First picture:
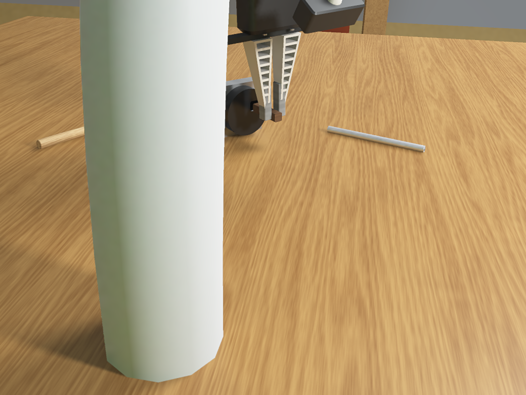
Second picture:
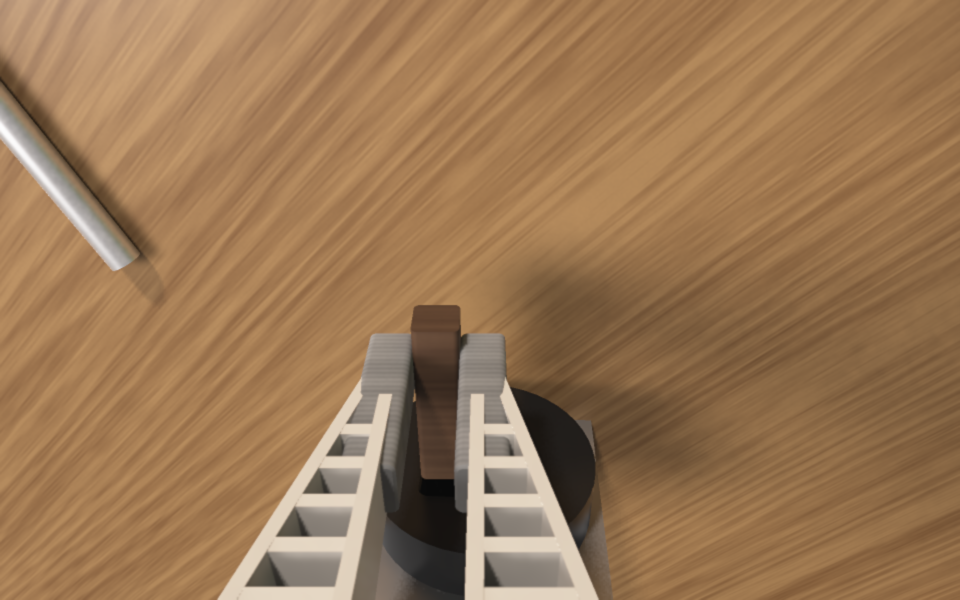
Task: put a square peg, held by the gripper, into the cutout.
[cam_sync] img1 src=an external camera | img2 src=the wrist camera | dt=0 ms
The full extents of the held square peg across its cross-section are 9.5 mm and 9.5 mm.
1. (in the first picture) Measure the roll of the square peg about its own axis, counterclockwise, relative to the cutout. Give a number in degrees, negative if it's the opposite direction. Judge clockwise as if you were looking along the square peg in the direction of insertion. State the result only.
3

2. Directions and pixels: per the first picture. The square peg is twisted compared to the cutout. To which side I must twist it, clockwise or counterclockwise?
Clockwise

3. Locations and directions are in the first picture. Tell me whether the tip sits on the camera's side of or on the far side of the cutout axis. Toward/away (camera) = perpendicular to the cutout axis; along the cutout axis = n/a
far side

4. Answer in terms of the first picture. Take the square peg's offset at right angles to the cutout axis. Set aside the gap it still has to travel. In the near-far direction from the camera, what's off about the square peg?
It's too far from the camera.

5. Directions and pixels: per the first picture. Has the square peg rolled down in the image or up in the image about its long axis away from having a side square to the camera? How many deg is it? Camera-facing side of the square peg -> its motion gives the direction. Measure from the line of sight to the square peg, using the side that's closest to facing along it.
Can't tell exactly from this view: probably between 7° down and 43° down. I'd look again from closer, or from another side.

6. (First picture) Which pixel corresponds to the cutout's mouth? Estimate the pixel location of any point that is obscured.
[254, 105]

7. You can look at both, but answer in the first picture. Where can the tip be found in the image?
[256, 107]

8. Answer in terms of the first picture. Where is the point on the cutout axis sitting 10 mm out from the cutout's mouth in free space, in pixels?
[259, 108]

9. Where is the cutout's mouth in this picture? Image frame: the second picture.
[444, 477]

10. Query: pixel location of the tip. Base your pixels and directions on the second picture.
[442, 463]

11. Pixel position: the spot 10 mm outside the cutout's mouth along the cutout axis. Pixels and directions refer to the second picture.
[443, 446]

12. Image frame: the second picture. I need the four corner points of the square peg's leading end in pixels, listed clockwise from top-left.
[423, 448], [463, 448], [462, 478], [420, 478]

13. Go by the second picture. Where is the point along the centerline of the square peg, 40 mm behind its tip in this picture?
[436, 322]

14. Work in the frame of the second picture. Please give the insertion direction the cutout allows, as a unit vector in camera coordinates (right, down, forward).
[0.00, 0.84, 0.54]

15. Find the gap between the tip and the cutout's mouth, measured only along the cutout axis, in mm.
3.6 mm

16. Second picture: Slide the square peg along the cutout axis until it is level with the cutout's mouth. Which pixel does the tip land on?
[443, 473]

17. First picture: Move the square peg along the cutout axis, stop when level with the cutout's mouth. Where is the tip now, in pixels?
[254, 106]
